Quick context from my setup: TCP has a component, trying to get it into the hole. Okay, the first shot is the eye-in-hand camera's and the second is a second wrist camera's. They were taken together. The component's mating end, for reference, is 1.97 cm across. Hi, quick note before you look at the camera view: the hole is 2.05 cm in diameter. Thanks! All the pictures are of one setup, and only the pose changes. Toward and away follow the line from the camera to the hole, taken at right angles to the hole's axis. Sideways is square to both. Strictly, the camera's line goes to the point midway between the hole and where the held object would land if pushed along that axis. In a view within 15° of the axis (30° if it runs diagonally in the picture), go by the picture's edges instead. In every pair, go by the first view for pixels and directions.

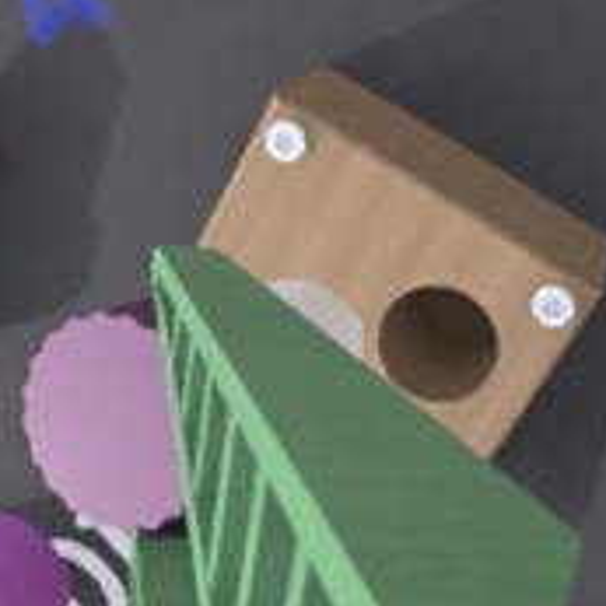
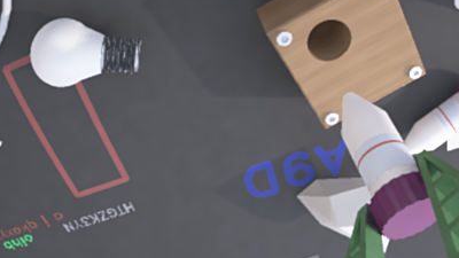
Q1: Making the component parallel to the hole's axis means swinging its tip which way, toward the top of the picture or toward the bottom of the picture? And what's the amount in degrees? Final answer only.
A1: 7.0° up

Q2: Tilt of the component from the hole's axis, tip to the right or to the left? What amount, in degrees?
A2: 11.5° right

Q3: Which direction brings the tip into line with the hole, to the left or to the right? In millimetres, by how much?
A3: 9 mm right

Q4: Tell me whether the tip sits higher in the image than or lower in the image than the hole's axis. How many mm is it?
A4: 10 mm higher

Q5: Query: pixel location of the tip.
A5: (349, 329)

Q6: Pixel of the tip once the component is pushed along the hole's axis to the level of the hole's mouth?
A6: (387, 277)

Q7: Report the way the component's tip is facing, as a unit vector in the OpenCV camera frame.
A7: [0.61, -0.19, 0.77]

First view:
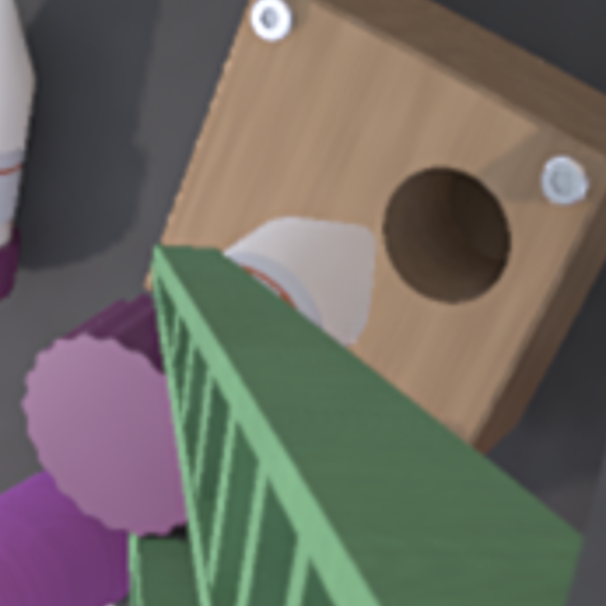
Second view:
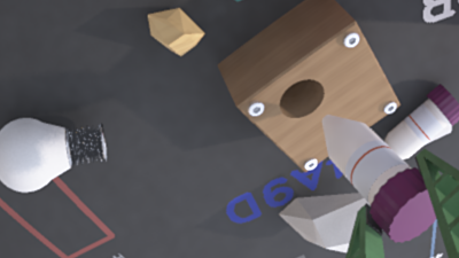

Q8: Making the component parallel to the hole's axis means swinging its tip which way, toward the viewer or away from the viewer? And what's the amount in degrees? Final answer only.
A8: 4.6° away

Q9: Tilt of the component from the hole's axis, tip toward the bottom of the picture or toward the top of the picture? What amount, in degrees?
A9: 6.4° up

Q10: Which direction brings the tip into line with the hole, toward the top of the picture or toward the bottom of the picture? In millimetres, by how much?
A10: 5 mm down

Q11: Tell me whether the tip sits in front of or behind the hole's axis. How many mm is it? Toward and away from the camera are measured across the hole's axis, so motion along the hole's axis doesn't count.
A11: 8 mm behind

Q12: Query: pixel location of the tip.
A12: (360, 241)

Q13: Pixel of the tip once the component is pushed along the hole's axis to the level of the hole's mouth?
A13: (390, 227)

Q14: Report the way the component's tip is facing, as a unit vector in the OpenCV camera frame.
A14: [0.61, -0.41, 0.68]

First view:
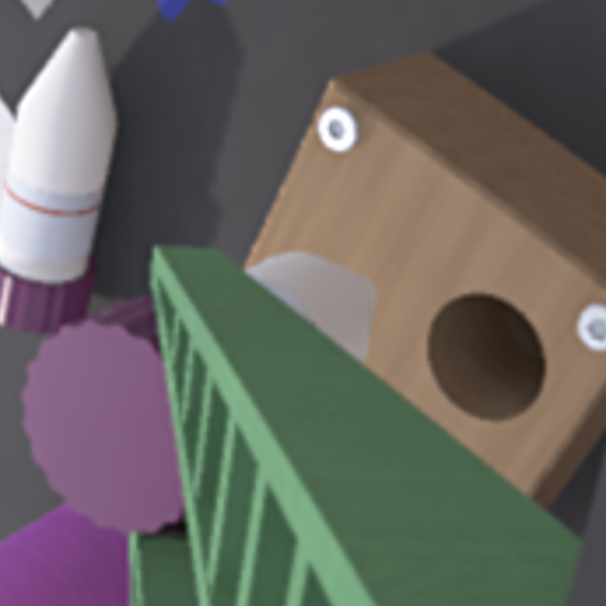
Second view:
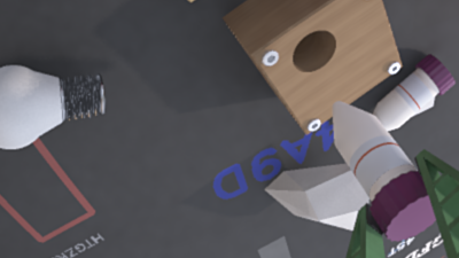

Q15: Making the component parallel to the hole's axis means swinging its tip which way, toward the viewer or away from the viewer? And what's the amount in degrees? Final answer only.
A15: 5.2° toward

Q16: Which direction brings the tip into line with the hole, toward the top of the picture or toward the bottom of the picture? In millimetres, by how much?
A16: 18 mm down

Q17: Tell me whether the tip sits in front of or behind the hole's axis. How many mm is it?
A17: 2 mm behind

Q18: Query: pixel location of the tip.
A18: (361, 292)

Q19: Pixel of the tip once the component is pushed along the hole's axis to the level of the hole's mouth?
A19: (415, 263)

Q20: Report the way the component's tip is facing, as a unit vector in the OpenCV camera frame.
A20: [0.63, -0.28, 0.72]

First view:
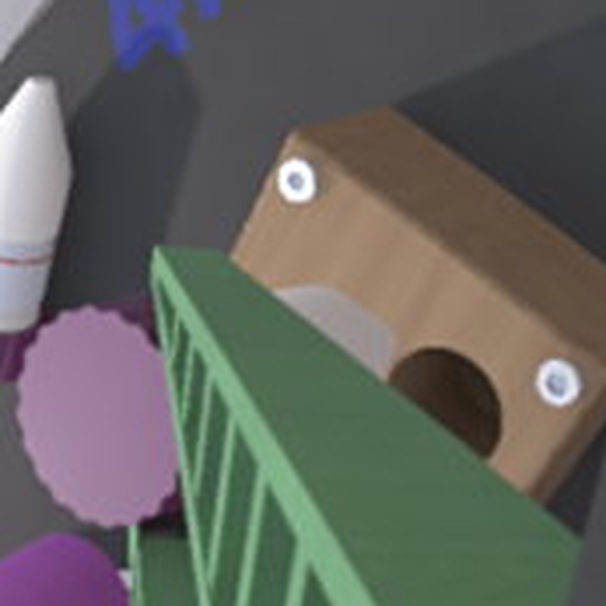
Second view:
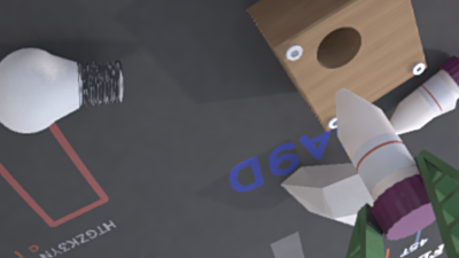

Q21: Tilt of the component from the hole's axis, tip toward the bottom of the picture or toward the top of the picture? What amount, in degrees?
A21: 6.5° down

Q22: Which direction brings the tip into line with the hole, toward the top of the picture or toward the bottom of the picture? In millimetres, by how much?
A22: 14 mm down

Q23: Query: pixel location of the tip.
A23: (381, 340)

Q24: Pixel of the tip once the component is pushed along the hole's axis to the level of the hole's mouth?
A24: (415, 321)

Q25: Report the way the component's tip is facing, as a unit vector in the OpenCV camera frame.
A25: [0.69, -0.15, 0.70]

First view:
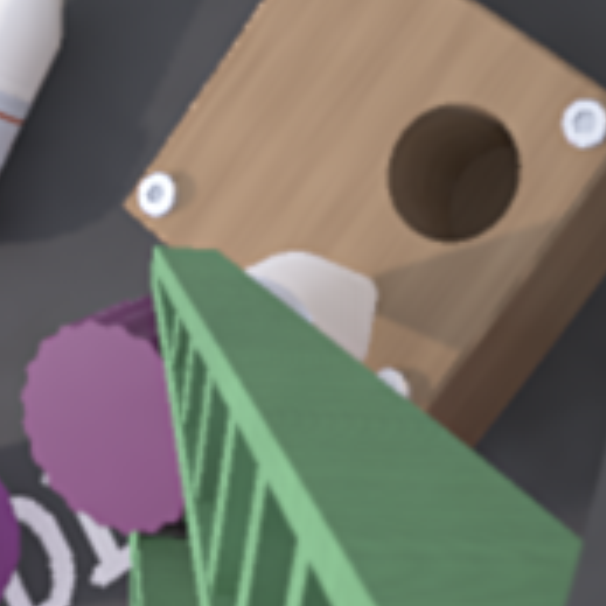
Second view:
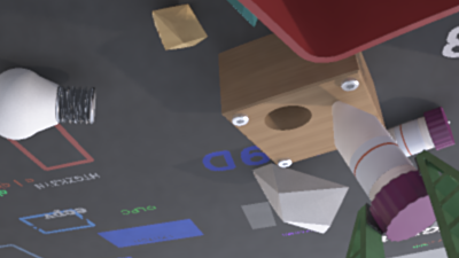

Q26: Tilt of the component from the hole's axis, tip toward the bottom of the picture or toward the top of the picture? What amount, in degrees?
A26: 21.2° up

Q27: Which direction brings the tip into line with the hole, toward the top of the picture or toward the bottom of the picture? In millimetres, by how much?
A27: 21 mm up

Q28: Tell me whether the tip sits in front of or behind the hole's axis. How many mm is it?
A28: 5 mm behind

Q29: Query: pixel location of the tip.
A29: (361, 292)

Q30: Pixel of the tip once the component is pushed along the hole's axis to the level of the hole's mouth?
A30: (364, 293)

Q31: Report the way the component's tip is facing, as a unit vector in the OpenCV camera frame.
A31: [0.63, -0.28, 0.72]
